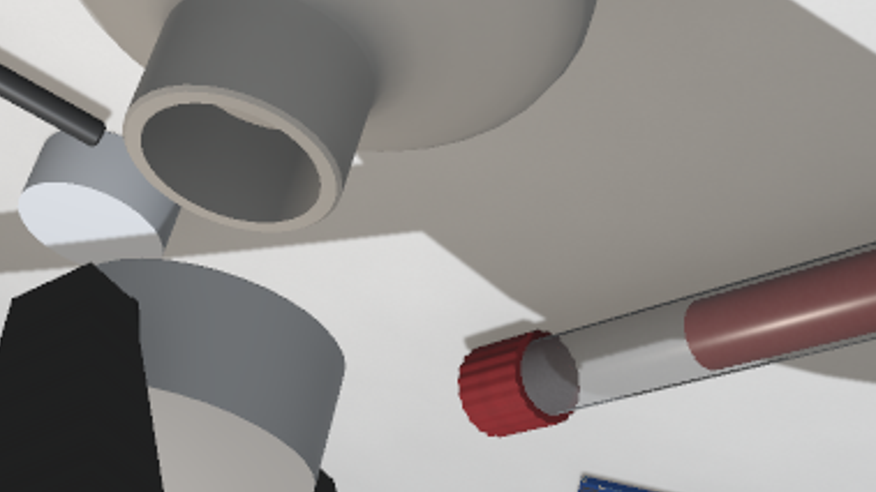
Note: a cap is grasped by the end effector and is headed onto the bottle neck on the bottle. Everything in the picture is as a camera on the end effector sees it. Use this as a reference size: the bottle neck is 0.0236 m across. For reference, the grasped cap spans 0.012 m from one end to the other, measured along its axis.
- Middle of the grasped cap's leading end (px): (205, 333)
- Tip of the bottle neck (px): (230, 165)
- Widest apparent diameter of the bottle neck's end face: 221 px
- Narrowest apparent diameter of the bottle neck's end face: 122 px
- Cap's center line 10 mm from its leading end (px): (176, 428)
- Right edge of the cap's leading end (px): (341, 377)
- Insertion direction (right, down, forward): [0.28, -0.84, 0.45]
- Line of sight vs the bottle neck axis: 56°
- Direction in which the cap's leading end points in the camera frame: [0.25, -0.88, 0.41]
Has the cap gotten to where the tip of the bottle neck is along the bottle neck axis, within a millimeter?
No
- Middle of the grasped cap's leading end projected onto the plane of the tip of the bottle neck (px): (268, 160)
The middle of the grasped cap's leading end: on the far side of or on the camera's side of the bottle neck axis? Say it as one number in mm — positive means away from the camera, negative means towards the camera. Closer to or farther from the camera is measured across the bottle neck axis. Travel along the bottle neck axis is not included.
-3
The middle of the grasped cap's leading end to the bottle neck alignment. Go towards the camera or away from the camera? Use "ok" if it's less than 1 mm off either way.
Away
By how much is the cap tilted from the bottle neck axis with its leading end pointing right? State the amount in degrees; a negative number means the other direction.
-3
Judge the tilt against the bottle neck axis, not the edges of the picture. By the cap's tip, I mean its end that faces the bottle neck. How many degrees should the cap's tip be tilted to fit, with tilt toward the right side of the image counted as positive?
3°
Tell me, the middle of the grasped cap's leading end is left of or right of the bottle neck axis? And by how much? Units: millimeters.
3 mm right
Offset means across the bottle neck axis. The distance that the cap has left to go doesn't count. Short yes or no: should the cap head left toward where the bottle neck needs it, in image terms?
Yes
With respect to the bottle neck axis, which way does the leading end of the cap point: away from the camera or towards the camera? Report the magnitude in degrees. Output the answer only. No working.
2° towards
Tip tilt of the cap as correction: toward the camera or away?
As correction, the tip should be tilted 2° away from the camera.
